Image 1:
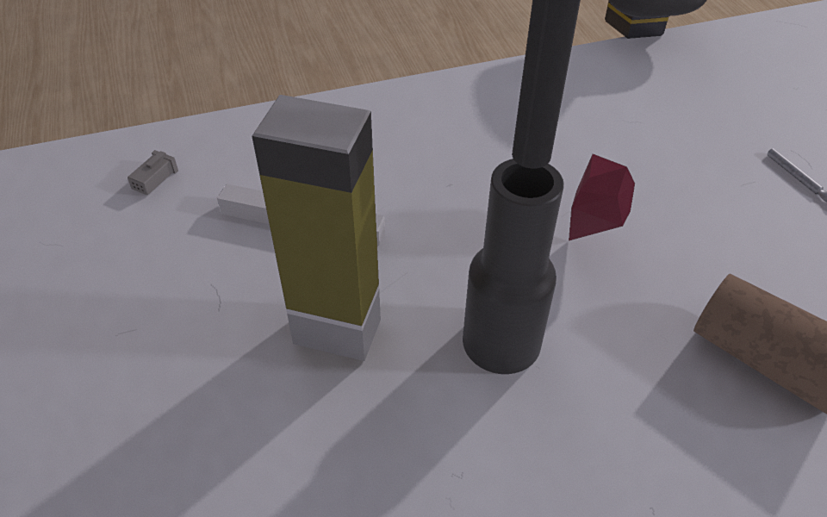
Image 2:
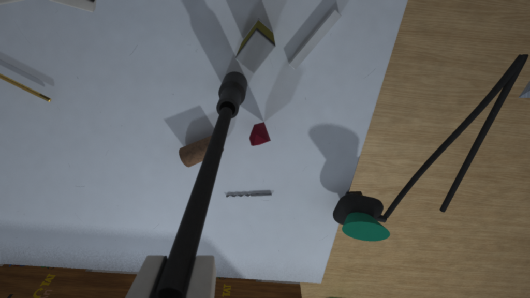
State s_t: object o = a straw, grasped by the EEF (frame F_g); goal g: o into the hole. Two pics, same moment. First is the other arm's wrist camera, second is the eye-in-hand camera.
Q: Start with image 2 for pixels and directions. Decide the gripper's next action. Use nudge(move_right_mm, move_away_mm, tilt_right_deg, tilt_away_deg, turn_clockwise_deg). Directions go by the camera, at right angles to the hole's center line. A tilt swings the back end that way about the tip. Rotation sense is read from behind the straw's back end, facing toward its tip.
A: nudge(0.0, 0.0, 0, 0, 0)
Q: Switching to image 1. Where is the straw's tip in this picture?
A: [531, 155]
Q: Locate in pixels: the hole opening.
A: [527, 179]
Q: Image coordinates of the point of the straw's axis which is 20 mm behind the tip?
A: [542, 87]
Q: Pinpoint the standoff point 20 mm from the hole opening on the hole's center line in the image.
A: [537, 116]
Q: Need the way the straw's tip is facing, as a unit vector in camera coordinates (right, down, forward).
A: [-0.01, 0.67, 0.74]
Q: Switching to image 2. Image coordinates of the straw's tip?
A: [226, 112]
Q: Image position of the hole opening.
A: [227, 108]
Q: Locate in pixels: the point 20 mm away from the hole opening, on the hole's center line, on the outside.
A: [224, 118]
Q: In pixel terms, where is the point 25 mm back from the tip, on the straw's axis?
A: [222, 126]
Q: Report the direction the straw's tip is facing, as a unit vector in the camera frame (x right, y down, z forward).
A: [0.00, -0.50, 0.87]
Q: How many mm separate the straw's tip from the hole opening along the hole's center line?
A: 8.1 mm
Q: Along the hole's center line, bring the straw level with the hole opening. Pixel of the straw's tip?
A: [227, 108]
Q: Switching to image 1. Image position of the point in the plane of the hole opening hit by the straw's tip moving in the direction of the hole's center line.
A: [527, 179]
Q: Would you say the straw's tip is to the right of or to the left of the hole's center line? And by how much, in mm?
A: 0.0 mm
